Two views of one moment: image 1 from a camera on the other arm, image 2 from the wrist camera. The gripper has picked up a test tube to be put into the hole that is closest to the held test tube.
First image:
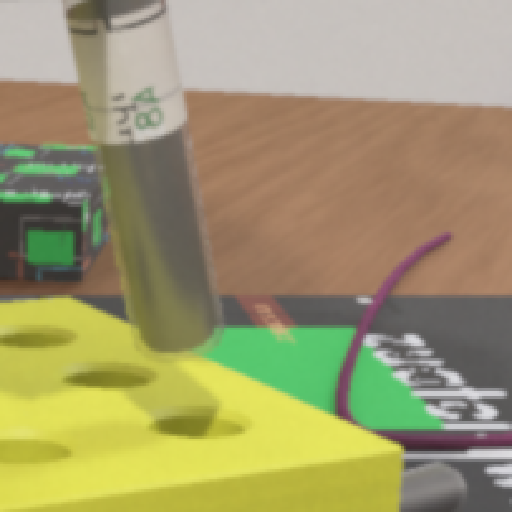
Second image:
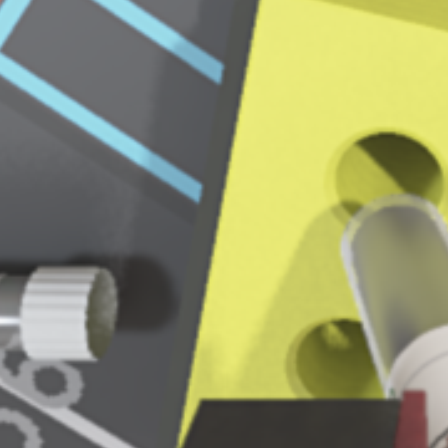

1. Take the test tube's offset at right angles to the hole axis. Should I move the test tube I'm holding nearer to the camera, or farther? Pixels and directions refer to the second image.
I should move it nearer.

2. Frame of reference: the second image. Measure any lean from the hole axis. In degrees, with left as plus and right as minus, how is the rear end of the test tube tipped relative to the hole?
-16°

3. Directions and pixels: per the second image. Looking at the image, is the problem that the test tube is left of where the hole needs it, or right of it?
It's right of it.

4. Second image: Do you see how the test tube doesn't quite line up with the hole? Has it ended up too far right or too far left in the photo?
It's ended up too far right.

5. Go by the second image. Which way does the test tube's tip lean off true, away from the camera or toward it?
Away

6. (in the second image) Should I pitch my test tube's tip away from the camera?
No.
